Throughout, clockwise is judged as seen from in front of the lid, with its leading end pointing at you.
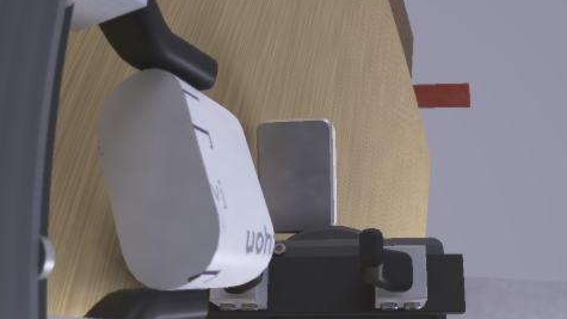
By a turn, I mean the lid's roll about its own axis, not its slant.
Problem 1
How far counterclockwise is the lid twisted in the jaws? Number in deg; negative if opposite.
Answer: -20
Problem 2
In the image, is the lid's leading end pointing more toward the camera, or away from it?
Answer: away
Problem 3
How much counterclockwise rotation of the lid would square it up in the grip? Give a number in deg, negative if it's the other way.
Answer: 20
